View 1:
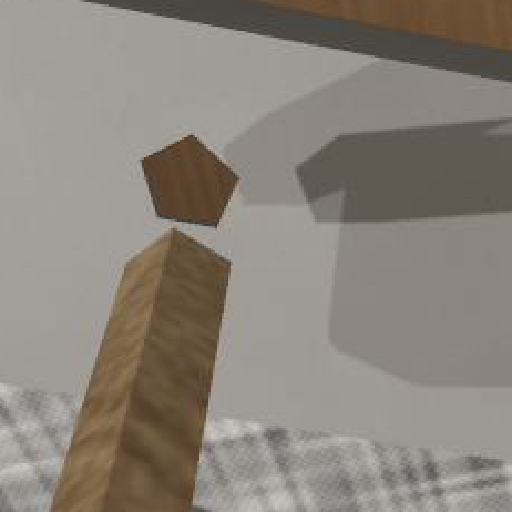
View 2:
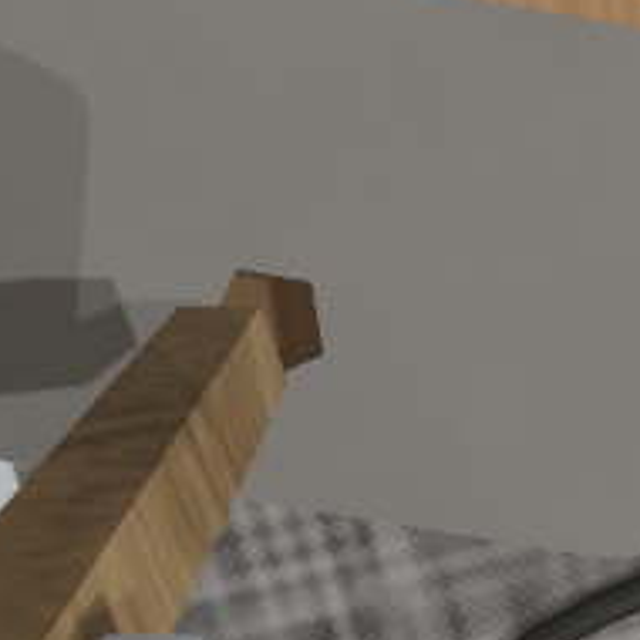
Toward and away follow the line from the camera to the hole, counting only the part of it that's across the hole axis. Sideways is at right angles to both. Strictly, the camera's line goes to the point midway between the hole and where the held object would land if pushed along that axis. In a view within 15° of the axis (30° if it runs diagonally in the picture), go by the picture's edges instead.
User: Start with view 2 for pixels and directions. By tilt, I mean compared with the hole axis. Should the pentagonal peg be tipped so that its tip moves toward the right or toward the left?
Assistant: Its tip should move toward the left.
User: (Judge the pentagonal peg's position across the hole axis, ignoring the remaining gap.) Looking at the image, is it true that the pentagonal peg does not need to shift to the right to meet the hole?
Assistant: No
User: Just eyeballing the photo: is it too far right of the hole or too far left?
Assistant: It's too far left.
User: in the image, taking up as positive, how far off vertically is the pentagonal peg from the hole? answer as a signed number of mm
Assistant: +1.7 mm
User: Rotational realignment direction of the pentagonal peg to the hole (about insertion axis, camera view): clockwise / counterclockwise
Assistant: clockwise
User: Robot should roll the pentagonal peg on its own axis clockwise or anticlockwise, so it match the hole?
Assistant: clockwise
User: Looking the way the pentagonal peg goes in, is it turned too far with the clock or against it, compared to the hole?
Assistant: Against it
